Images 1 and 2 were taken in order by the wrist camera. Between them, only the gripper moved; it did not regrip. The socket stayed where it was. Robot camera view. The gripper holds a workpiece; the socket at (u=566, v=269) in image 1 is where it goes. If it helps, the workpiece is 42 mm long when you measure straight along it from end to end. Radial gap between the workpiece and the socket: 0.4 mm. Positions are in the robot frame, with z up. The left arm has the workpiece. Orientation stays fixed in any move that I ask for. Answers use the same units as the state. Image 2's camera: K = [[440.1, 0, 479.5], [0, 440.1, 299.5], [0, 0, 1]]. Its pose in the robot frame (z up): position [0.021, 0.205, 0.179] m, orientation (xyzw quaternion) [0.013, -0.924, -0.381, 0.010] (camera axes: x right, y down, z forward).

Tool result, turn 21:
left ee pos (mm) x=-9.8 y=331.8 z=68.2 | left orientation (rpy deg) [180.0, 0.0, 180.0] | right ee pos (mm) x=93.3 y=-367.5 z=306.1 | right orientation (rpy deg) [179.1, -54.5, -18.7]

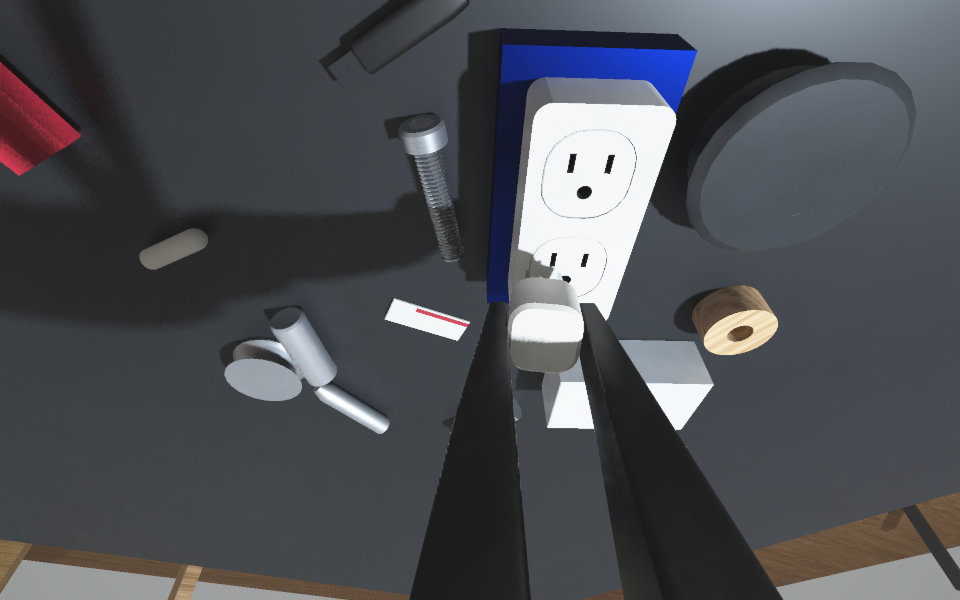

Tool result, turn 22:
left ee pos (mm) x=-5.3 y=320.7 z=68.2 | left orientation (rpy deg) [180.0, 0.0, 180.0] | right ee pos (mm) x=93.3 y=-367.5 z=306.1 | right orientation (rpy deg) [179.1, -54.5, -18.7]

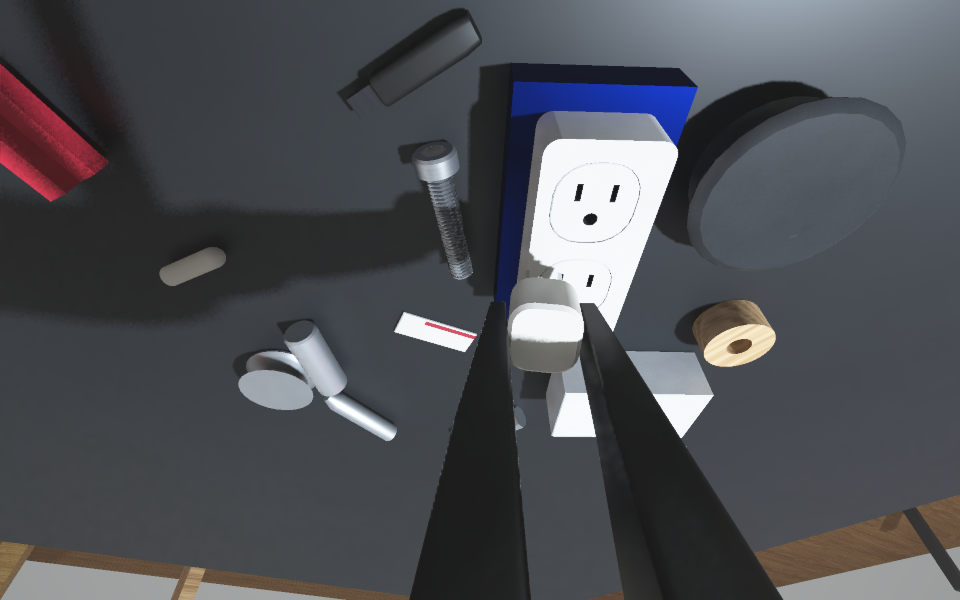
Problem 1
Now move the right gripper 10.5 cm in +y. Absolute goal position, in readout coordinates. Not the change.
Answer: x=93.3 y=-262.5 z=306.1
